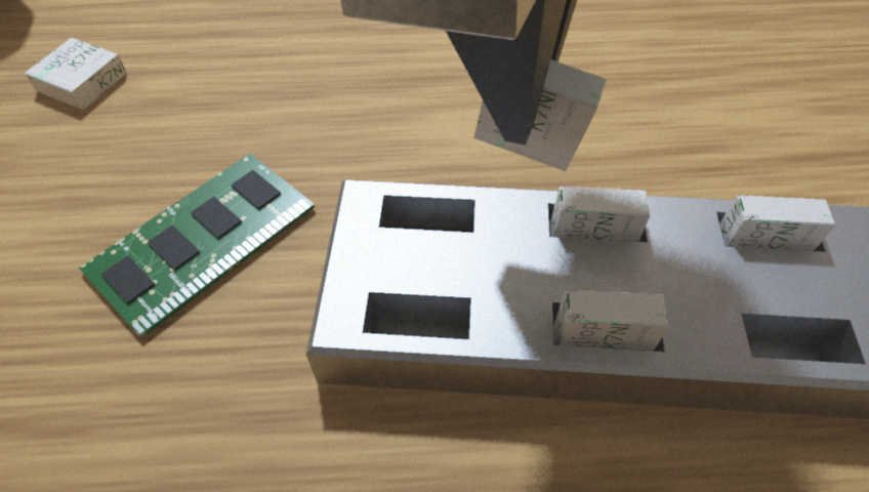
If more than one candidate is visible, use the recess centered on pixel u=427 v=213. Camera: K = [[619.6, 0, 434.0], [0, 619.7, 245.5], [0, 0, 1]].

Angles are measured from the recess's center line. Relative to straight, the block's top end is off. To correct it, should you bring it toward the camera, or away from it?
away

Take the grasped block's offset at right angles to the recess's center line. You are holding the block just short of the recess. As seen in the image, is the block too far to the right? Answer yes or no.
Yes

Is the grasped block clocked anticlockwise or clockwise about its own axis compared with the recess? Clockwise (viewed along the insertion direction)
clockwise

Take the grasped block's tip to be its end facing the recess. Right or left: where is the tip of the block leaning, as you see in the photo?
left
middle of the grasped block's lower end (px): (524, 142)
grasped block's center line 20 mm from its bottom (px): (547, 78)
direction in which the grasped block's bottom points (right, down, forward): [-0.09, 0.45, 0.89]
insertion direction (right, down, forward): [0.00, 0.58, 0.82]
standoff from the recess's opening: 0.0266 m
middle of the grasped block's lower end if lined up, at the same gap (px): (425, 137)
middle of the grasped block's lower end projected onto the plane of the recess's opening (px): (512, 217)
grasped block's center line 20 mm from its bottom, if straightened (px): (536, 67)
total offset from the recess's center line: 0.0214 m
